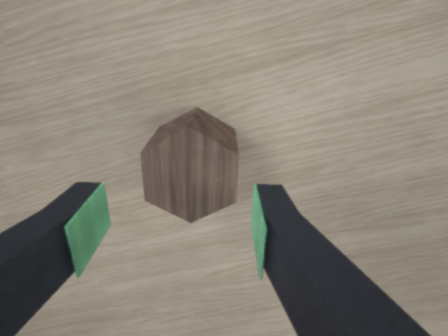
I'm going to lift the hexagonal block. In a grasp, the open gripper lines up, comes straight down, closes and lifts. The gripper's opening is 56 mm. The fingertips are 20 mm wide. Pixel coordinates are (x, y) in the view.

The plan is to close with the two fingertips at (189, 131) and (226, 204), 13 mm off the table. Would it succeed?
No
